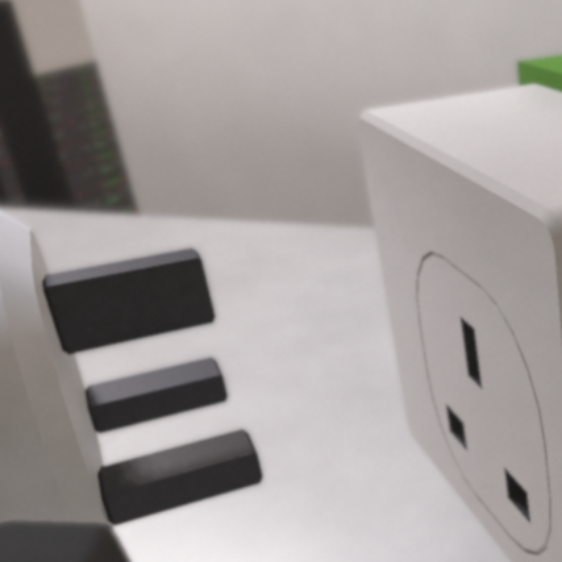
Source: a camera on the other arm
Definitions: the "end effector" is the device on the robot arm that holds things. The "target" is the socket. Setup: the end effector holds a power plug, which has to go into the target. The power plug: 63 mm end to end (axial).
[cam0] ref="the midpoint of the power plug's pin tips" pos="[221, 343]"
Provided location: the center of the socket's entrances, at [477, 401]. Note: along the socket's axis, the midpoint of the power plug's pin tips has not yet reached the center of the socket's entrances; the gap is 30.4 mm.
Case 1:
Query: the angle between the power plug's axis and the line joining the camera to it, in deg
86

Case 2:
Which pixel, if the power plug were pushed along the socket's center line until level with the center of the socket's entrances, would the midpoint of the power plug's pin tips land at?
[462, 284]

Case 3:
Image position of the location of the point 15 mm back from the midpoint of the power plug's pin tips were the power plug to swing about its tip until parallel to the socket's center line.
[81, 377]

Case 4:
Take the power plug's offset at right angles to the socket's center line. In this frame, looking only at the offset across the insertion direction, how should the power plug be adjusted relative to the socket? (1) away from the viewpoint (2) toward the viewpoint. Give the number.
1

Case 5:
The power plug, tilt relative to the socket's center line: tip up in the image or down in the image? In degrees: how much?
1 degree down

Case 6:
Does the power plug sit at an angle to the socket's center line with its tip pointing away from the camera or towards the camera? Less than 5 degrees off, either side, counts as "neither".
neither

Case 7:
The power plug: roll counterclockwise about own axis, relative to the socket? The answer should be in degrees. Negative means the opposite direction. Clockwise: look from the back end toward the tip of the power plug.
-1
